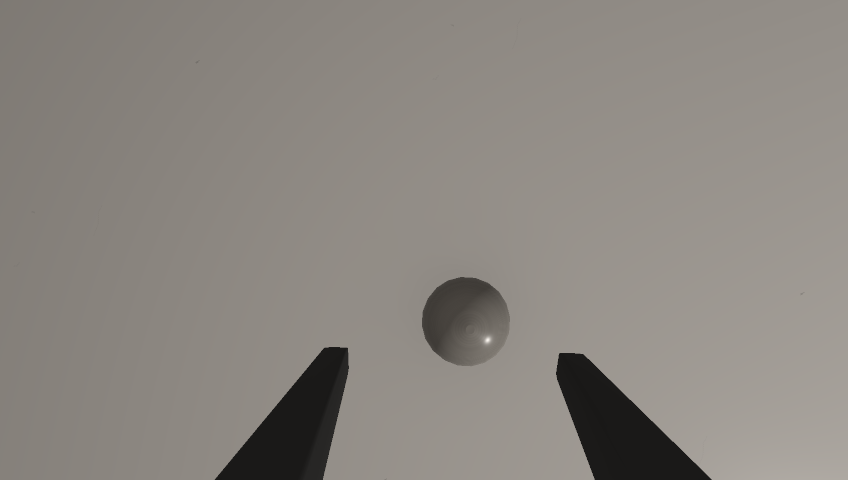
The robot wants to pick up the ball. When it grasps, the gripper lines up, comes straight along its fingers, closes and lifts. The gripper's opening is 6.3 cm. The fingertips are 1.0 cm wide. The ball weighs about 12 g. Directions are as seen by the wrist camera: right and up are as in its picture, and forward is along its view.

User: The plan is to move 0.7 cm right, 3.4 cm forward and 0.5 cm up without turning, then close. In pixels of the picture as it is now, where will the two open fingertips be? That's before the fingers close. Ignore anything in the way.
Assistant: [383, 321] and [550, 326]

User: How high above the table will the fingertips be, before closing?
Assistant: 1.9 cm

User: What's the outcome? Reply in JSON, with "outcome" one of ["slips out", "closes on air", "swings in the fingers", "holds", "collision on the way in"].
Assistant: {"outcome": "holds"}
